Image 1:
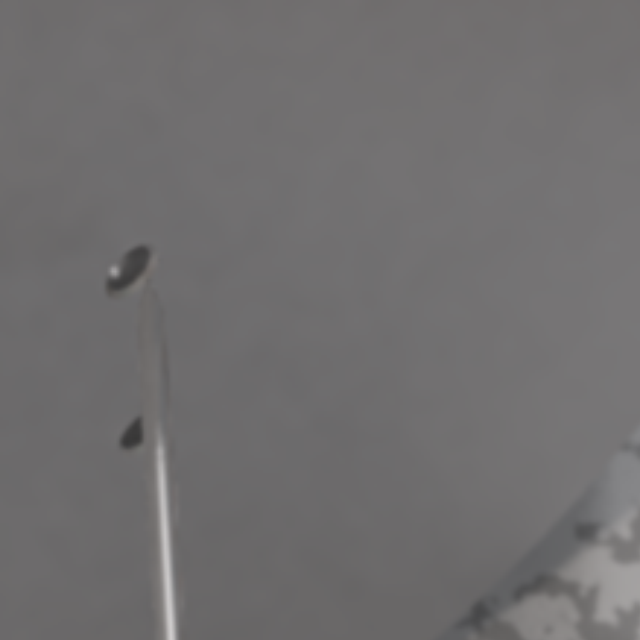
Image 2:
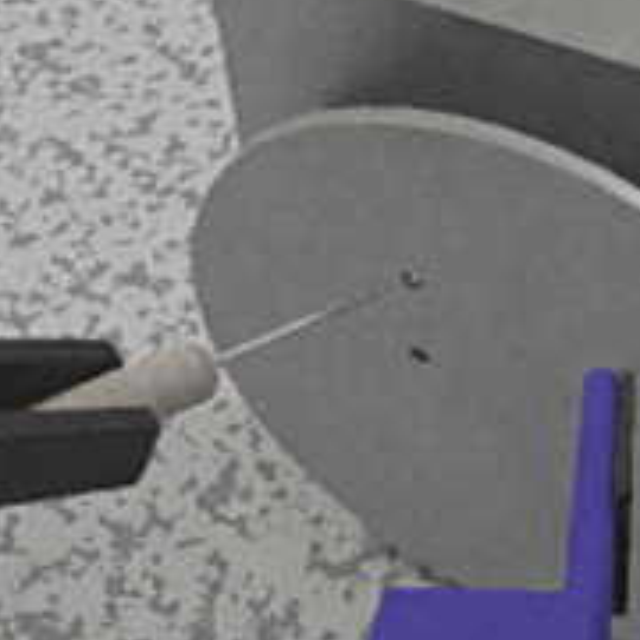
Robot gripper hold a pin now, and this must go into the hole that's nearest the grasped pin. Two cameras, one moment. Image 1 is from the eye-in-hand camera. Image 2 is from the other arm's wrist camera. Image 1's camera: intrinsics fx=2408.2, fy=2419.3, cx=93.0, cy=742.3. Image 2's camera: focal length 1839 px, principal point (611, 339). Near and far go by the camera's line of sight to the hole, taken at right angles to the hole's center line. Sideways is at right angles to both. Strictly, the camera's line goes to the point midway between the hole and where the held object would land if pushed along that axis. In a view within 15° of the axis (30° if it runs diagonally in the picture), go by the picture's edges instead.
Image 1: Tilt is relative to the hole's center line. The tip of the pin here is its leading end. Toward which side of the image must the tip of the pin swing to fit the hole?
Left
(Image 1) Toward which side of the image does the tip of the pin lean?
Right
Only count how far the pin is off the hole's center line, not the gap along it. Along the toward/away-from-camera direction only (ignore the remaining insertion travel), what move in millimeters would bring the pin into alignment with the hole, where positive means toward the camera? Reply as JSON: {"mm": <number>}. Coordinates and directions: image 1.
{"mm": -2.4}
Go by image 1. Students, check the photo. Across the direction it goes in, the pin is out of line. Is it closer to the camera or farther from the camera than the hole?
Closer
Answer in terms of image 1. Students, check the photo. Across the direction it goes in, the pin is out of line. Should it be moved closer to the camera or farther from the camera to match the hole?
Farther
